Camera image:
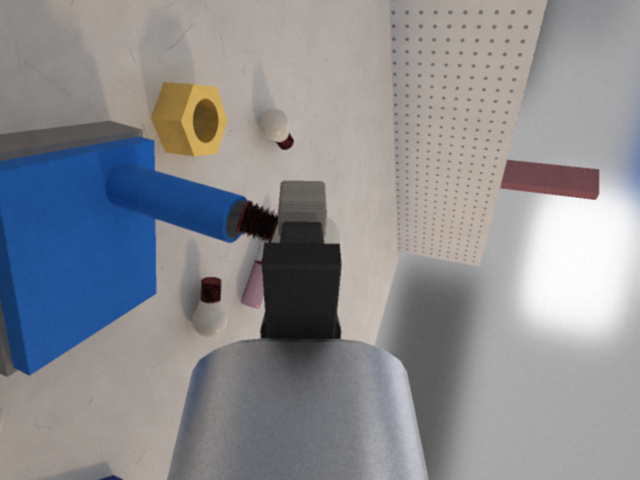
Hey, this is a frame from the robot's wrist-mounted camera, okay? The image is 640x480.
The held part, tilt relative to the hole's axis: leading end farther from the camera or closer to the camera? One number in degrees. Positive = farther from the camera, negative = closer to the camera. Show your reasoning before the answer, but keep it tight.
Leading end at x=242, y=216
10 mm back along its center line: x=270, y=226
If it were straight, that would be at x=269, y=224
The difference has a component of 4.2 px farther from the camera
At about 1.2 px/mm, that's 4.2 / 1.2 = 3.5 mm
Its tail end leans asin(3.5 / 10) = 20° that way, so its leading end points closer to the camera
Answer: -20

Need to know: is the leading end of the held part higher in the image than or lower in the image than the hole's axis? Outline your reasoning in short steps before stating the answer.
Leading end at x=242, y=216, hole at x=237, y=219
Gap along the axis ≈ 2.1 mm
Pushed straight in, it lands at x=236, y=214
Its miss has a component of 4.9 px up in the image
Scale that way ≈ 3.0 px/mm
Offset = 4.9 / 3.0 = 1.6 mm
Answer: Higher

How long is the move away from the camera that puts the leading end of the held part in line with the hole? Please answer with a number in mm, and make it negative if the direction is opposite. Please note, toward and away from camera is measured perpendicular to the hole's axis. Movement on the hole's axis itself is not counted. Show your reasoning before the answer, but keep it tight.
Leading end at x=242, y=216, hole at x=237, y=219
Gap along the axis ≈ 2.1 mm
Pushed straight in, it lands at x=236, y=214
Its miss has a component of 2.0 px closer to the camera
Scale that way ≈ 1.41 px/mm
Offset = 2.0 / 1.41 = 1.4 mm
Answer: 1.4

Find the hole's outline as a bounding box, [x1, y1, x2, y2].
[226, 200, 247, 239]

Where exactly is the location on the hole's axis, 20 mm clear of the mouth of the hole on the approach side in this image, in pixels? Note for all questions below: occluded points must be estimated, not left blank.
x=291, y=236

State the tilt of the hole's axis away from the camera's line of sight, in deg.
63°

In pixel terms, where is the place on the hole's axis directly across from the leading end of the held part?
x=242, y=221

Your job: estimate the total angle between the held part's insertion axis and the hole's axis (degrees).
21°
